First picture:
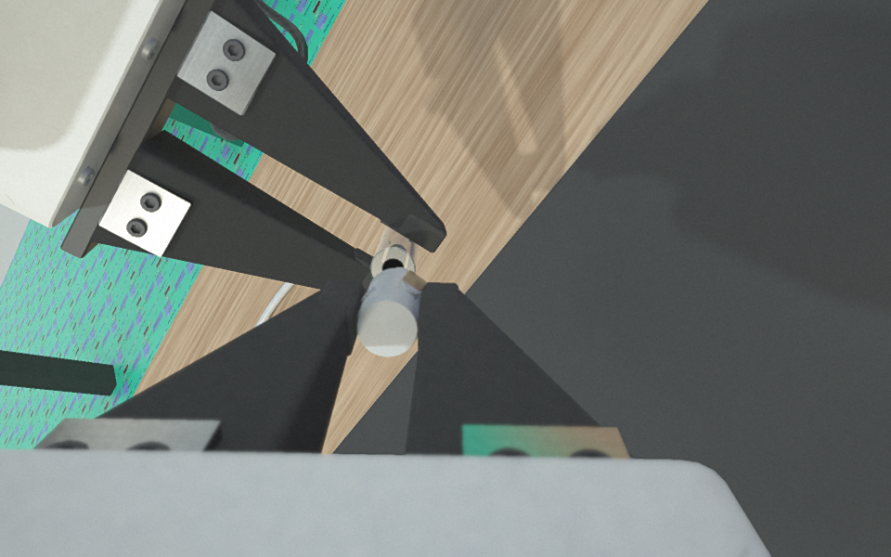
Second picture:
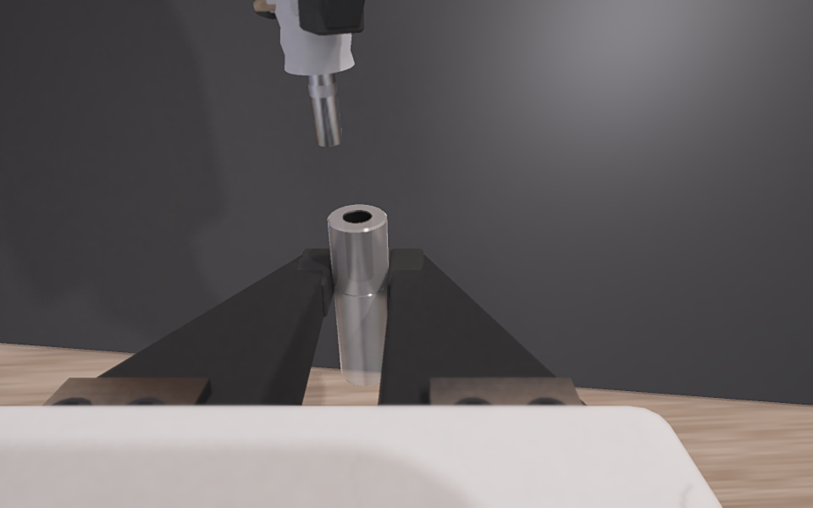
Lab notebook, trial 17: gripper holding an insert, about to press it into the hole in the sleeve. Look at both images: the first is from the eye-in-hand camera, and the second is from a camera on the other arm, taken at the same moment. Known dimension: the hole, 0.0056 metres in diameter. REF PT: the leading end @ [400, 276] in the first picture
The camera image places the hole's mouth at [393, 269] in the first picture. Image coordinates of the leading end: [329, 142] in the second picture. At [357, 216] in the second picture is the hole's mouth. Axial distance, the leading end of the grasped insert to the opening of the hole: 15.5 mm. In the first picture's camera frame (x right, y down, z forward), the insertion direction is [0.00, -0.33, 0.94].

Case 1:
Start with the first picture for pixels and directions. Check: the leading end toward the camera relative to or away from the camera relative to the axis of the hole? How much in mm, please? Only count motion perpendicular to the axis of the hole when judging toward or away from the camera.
3.9 mm toward

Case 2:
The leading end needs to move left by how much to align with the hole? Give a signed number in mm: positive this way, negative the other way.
2.3

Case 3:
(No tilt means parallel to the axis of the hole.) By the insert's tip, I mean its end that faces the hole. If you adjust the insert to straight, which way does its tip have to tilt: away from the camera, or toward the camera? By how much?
Toward the camera, 3 degrees

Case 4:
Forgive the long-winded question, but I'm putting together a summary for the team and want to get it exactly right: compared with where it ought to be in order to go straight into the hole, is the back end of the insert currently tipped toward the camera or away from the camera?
Toward

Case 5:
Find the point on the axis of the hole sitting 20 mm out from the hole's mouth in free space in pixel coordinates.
[386, 295]

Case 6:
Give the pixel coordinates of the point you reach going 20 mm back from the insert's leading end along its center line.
[393, 303]

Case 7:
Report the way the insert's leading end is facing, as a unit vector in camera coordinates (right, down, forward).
[-0.01, -0.28, 0.96]

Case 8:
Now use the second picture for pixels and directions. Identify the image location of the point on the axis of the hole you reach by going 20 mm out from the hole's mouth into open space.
[351, 120]

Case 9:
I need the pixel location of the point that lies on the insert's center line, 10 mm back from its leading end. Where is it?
[322, 89]

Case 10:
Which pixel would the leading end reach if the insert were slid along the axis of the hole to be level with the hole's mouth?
[335, 214]

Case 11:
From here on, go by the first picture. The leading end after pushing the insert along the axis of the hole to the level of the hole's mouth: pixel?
[404, 257]

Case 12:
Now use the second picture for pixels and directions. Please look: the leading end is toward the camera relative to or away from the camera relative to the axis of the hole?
away
